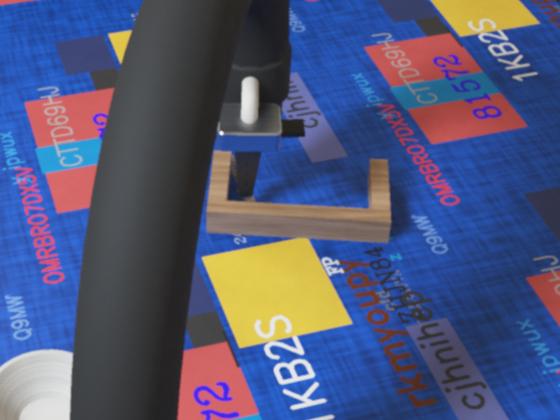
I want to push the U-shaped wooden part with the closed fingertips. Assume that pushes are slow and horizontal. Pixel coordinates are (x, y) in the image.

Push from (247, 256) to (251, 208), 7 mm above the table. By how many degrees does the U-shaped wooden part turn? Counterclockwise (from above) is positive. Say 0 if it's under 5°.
-16
